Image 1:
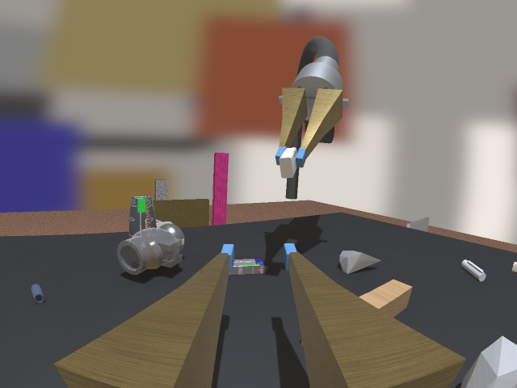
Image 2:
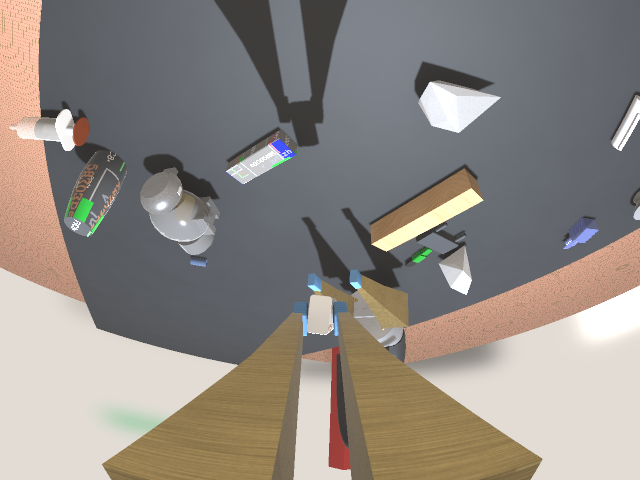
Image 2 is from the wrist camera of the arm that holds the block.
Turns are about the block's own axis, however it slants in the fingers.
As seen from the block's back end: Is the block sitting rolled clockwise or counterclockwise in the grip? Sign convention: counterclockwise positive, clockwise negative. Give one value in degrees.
-7
